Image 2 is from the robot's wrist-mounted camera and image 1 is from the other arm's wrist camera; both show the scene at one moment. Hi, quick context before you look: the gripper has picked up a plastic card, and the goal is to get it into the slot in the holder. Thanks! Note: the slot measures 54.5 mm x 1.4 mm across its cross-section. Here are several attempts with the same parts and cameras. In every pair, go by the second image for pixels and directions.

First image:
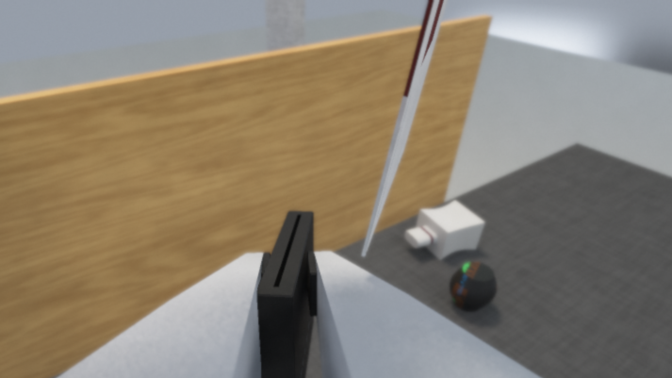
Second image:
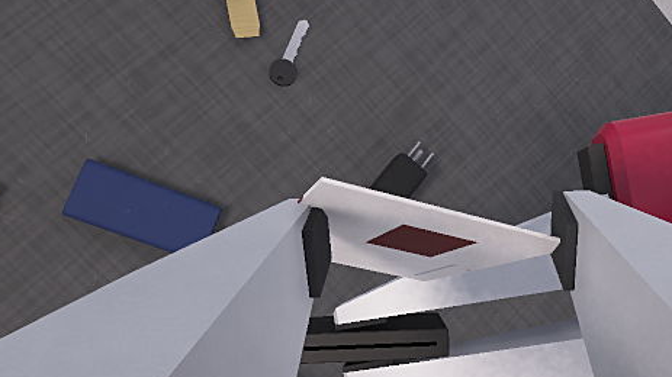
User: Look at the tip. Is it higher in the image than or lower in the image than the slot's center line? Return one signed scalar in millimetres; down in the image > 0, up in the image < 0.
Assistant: -28.2
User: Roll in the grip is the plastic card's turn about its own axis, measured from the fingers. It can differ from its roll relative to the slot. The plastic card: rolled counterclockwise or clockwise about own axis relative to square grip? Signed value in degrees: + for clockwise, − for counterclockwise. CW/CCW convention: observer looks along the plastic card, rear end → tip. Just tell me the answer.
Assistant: +10.9
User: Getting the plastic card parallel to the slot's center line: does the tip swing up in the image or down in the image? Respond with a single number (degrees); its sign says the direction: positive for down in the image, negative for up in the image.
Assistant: -8.1

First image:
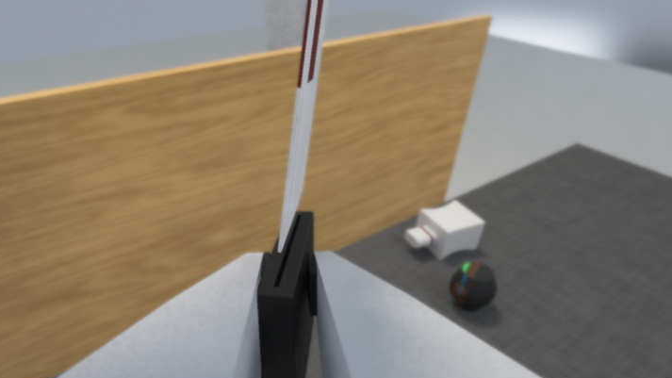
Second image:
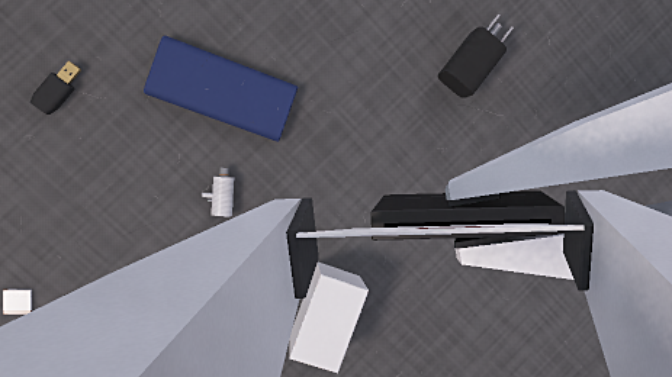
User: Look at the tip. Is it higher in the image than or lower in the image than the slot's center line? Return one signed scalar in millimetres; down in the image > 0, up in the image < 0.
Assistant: +0.5
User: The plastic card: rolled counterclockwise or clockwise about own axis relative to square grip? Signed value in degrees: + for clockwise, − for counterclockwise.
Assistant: 0.0
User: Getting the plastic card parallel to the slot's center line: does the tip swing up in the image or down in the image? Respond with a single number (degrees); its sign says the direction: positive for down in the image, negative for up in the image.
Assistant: -8.4

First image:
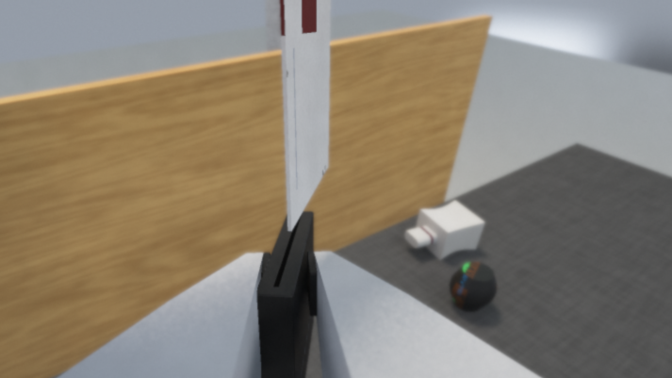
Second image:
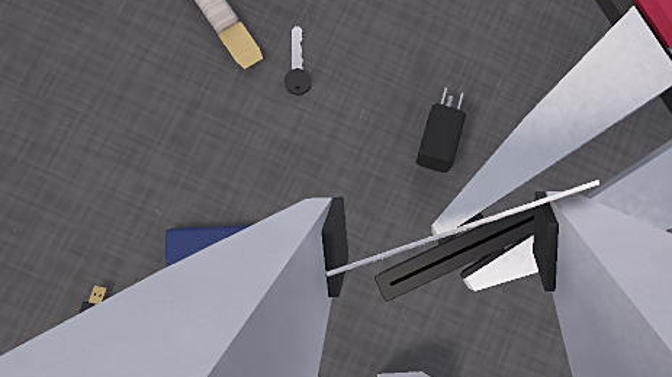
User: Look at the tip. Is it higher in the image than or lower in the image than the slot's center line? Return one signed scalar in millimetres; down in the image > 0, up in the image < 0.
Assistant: -6.4
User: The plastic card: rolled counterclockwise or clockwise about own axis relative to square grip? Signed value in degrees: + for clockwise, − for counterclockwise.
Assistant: -17.2
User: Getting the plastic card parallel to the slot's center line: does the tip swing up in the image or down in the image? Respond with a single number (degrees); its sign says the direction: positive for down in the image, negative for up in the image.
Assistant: -1.1

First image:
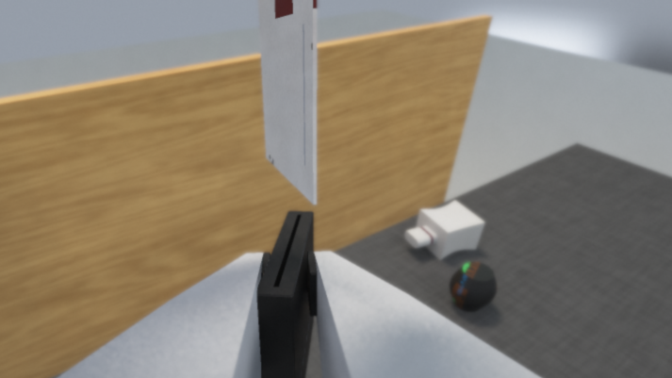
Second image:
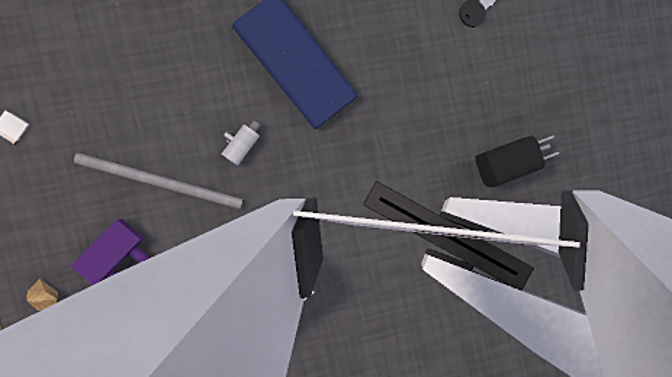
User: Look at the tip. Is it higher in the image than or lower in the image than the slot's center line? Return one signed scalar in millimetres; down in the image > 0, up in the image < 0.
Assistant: -1.0
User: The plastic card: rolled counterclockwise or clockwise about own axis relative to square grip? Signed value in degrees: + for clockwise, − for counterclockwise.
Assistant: +7.9
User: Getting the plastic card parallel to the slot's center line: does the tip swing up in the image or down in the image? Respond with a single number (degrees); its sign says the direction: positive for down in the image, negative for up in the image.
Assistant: 0.0
